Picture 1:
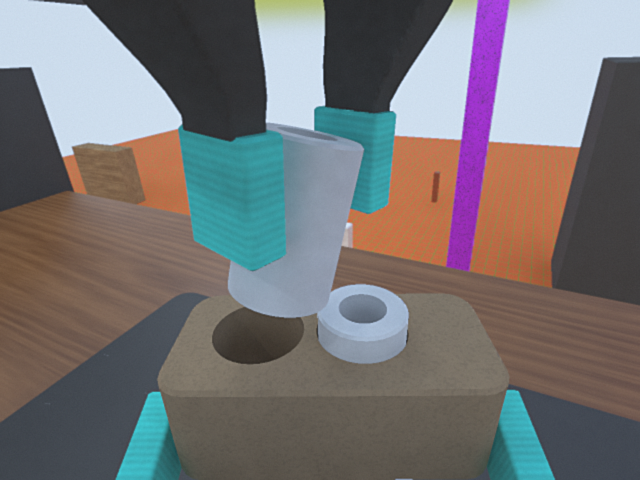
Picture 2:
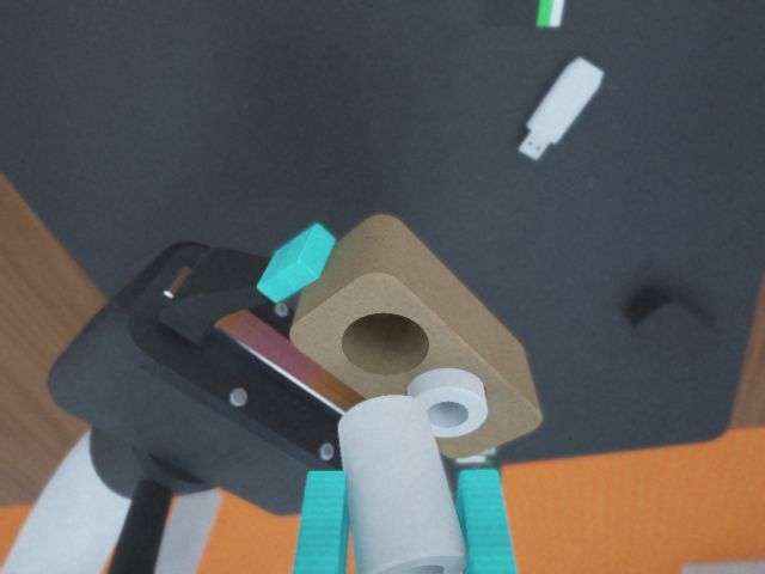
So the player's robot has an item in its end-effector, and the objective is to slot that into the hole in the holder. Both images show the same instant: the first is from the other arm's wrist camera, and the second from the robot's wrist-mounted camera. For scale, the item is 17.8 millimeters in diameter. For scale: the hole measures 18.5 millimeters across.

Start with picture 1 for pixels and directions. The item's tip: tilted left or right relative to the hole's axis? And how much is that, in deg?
13.4° left

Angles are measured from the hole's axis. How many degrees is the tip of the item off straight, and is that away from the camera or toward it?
3.8°, toward the camera

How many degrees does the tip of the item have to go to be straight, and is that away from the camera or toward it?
3.8°, away from the camera

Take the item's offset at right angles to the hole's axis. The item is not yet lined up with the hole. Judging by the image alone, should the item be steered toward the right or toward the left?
Toward the left

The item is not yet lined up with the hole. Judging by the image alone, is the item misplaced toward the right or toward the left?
Toward the right

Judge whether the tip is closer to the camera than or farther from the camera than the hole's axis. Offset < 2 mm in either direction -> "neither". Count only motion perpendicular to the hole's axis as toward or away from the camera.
closer

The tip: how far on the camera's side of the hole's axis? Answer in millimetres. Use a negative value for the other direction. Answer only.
6

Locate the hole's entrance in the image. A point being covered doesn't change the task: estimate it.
(258, 330)

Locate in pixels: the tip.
(279, 288)

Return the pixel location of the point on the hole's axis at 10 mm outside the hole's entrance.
(254, 289)

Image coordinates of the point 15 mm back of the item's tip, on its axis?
(294, 208)

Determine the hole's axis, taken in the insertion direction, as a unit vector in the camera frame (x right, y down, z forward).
[0.01, 0.90, 0.44]

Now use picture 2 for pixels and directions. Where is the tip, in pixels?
(383, 421)

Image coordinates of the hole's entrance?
(385, 345)

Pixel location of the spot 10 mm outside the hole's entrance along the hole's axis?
(383, 383)

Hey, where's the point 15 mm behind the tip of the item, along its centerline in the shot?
(398, 498)

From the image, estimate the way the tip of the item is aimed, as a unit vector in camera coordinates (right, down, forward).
[-0.19, -0.66, 0.72]

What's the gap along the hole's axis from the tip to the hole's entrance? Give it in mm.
13 mm

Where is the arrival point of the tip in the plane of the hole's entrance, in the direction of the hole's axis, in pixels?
(385, 370)

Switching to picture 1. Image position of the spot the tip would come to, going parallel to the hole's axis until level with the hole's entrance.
(284, 347)
